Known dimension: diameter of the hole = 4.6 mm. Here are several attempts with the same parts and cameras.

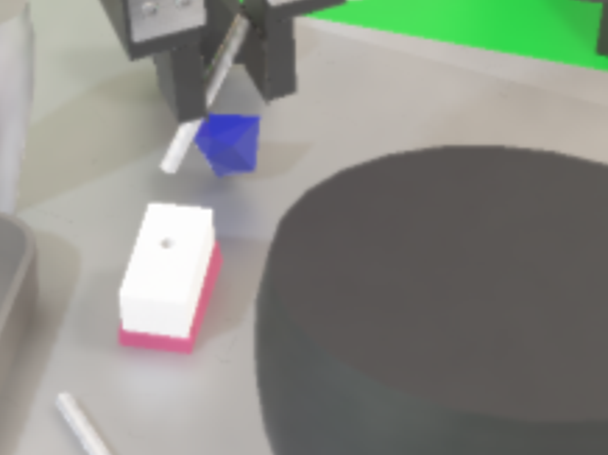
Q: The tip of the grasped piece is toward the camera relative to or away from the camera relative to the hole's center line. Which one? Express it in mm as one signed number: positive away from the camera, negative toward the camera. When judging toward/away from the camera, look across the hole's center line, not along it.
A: -5.2
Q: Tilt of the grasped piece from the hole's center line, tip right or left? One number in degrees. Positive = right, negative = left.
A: -28

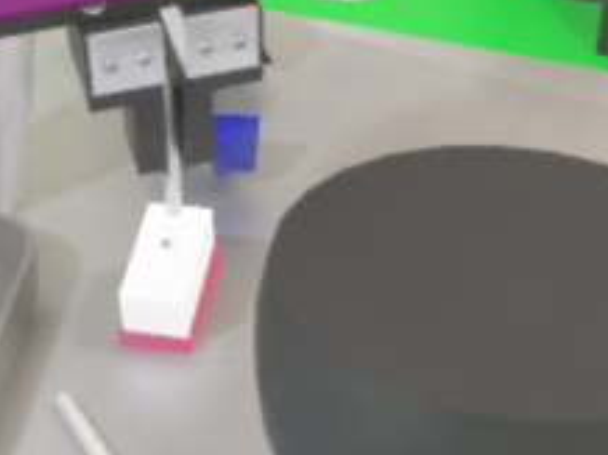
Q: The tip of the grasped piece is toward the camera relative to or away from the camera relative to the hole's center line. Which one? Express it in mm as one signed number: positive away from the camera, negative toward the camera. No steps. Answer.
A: -3.1
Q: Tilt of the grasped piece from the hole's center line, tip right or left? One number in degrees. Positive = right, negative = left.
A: 0

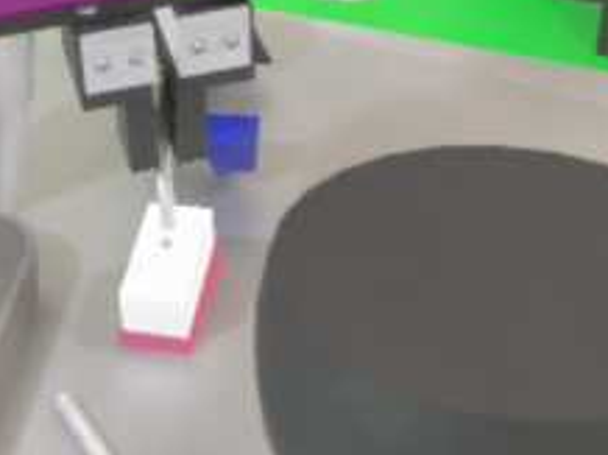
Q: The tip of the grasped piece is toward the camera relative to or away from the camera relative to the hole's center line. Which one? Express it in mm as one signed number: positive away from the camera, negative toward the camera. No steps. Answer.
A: -8.3
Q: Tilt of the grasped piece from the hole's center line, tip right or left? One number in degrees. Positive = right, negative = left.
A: +2

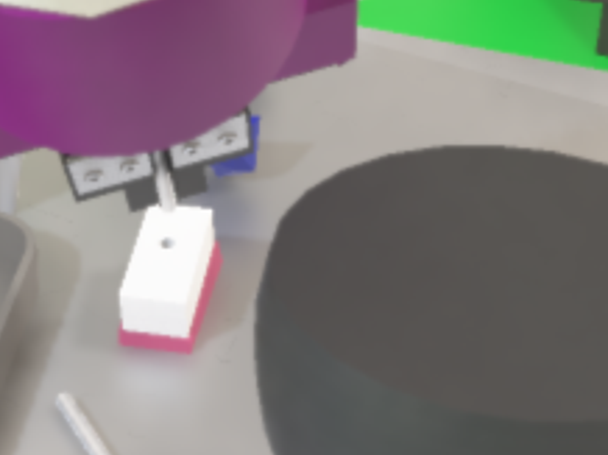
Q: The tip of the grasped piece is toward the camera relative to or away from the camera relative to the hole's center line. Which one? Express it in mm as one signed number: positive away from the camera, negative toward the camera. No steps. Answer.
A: -5.4
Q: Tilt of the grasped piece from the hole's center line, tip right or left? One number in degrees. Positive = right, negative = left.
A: +4

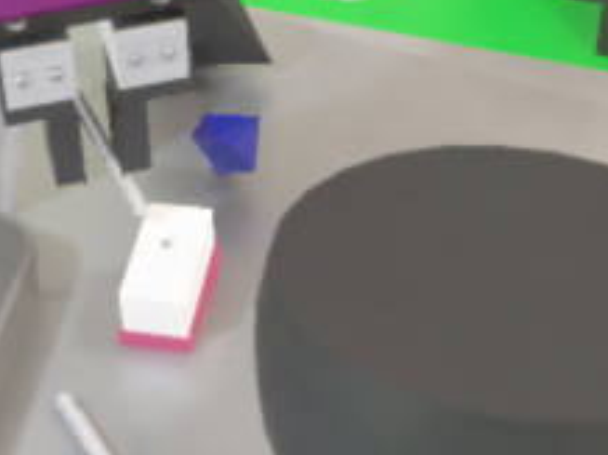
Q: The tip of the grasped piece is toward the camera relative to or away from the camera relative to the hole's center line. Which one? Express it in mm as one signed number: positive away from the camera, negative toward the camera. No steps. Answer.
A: +6.7
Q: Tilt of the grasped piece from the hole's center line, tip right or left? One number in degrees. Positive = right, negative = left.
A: +19

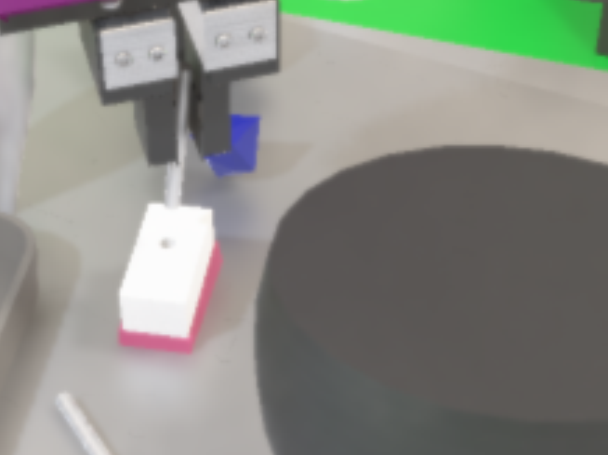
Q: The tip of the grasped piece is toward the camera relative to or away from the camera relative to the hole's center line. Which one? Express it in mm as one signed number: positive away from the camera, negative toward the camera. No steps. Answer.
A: +1.6
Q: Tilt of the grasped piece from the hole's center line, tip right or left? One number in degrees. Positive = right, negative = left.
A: -7

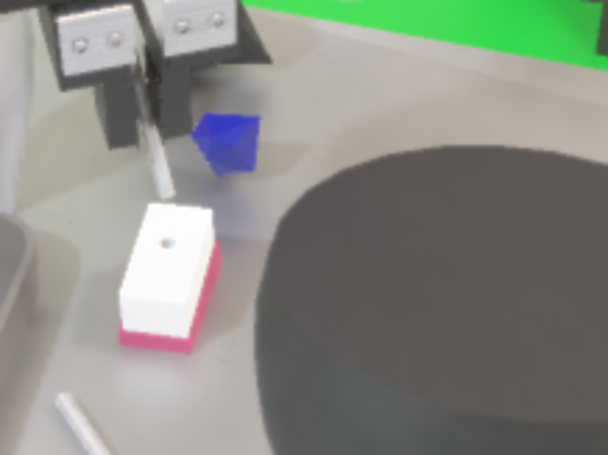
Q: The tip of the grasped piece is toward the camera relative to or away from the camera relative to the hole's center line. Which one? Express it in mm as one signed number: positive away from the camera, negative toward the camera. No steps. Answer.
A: -3.0
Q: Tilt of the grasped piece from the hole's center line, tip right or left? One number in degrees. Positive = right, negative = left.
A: +10

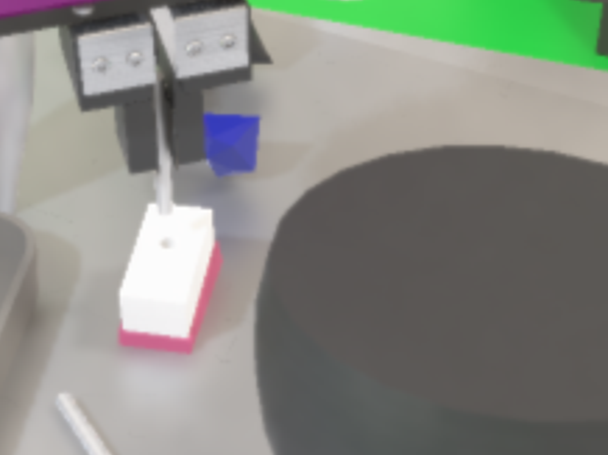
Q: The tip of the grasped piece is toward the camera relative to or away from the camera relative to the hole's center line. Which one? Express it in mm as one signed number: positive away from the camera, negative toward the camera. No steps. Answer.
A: 0.0
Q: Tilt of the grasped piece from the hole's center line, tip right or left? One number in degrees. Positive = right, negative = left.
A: 0
